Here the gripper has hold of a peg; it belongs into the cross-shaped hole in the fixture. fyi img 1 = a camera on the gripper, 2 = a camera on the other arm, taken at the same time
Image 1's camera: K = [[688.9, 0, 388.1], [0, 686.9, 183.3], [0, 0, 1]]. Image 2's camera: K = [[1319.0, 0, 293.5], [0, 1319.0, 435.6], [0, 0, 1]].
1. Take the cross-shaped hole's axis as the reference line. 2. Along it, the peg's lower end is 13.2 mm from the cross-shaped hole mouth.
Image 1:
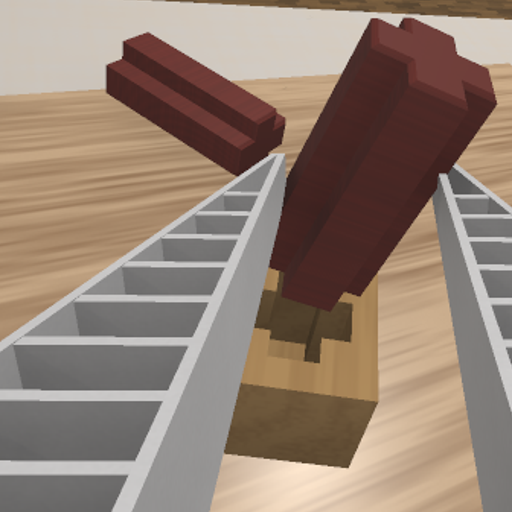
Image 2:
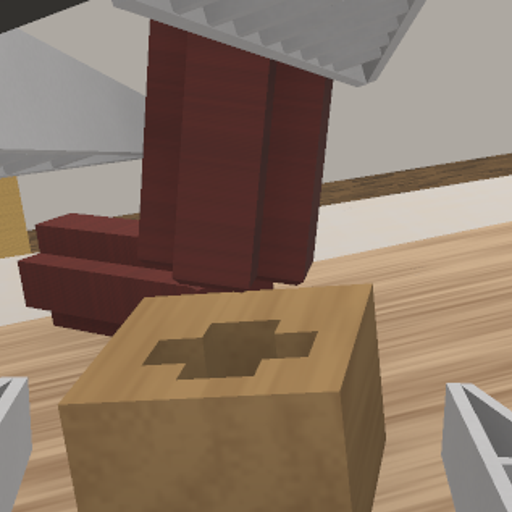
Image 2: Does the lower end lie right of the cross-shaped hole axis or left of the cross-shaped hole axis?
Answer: Right
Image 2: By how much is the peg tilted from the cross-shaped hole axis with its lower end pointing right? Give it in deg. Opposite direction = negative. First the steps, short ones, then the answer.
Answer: Lower end at (226, 266)
30 mm back along its center line: (240, 94)
If it were straight, that would be at (204, 94)
The difference has a component of 36.2 px right
At about 5.96 px/mm, that's 36.2 / 5.96 = 6.1 mm
Its top leans asin(6.1 / 30) = 12° that way, so its lower end points left
So: -12
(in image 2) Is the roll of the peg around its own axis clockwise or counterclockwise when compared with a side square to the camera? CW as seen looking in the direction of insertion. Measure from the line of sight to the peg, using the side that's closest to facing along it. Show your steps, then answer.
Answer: Across its lower end, its midline runs from (152, 256) to (301, 276)
Square to the camera, that would run from (150, 259) to (301, 273)
So it's rolled about 10° clockwise
So: Clockwise
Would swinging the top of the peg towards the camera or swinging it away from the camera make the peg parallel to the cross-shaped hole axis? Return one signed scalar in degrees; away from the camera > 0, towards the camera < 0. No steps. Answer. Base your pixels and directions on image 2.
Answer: +2
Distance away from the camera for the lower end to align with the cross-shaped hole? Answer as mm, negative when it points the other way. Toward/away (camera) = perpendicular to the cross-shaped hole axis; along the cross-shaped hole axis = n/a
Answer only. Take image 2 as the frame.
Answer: -5.8
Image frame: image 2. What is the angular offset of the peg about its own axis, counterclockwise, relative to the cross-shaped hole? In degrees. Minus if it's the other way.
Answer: 0
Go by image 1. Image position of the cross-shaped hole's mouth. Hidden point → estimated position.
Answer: (298, 314)
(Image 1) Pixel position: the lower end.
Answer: (308, 264)
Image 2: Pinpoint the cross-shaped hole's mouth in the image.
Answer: (231, 348)
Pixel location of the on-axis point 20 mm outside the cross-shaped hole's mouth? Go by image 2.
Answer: (216, 237)
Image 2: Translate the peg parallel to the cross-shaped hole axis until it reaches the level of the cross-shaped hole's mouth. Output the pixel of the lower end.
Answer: (235, 337)
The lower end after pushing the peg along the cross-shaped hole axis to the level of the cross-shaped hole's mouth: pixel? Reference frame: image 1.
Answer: (299, 297)
